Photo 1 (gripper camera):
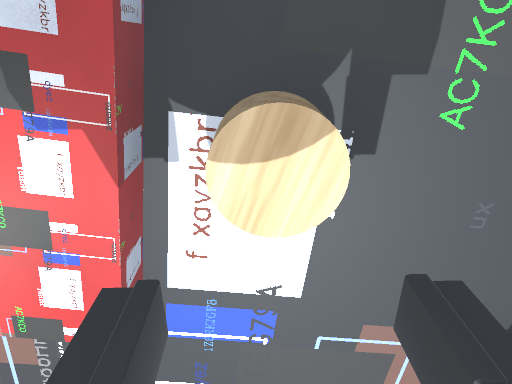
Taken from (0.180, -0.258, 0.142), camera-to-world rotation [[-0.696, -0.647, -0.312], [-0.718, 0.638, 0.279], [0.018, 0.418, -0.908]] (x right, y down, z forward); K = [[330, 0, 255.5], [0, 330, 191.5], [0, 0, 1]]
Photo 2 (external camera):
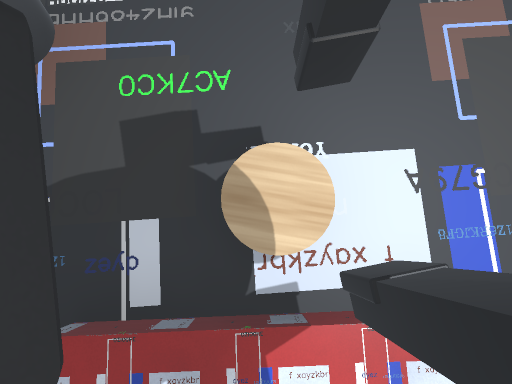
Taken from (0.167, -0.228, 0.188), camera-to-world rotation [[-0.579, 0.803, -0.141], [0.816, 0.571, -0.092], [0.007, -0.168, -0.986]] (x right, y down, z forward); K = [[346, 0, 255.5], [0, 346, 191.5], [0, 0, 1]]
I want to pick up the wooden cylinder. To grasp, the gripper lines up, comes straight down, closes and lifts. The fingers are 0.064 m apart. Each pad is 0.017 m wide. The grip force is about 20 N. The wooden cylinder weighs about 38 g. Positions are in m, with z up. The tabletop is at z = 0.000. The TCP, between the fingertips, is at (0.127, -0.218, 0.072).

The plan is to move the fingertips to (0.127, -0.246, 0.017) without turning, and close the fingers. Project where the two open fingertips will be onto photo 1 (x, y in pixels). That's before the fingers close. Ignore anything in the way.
(241, 167) and (399, 165)

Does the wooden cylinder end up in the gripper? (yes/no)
no
